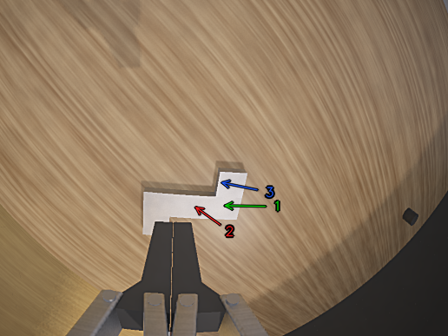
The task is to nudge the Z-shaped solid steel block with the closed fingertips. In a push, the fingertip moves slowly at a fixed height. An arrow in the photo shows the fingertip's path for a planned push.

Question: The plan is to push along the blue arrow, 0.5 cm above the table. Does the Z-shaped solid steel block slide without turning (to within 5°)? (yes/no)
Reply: no
